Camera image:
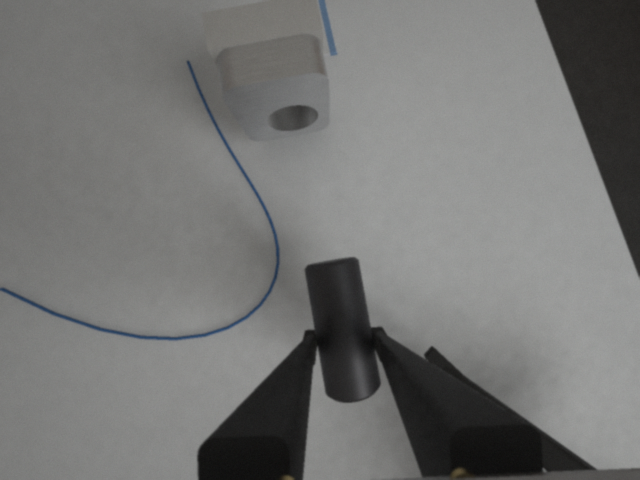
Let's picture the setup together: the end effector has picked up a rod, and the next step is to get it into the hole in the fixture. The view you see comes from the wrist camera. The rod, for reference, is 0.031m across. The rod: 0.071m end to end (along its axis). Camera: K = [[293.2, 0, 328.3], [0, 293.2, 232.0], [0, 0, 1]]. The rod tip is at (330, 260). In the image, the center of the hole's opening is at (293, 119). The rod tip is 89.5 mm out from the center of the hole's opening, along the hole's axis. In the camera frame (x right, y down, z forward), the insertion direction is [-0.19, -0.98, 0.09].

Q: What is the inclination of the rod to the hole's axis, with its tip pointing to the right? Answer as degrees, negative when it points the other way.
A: 1
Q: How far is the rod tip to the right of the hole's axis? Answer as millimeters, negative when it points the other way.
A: 6.4
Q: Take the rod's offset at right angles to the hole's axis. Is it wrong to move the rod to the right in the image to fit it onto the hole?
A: Yes
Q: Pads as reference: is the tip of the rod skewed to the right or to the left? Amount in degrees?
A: 8° left
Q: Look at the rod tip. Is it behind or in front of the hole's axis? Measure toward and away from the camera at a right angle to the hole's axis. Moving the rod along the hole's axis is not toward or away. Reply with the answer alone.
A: in front
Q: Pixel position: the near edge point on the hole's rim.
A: (290, 105)
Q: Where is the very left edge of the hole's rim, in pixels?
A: (268, 123)
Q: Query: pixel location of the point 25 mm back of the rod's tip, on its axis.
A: (338, 305)
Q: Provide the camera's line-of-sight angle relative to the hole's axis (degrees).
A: 63
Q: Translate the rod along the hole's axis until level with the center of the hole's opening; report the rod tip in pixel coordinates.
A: (302, 110)
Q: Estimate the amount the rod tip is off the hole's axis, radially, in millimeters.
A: 10.6
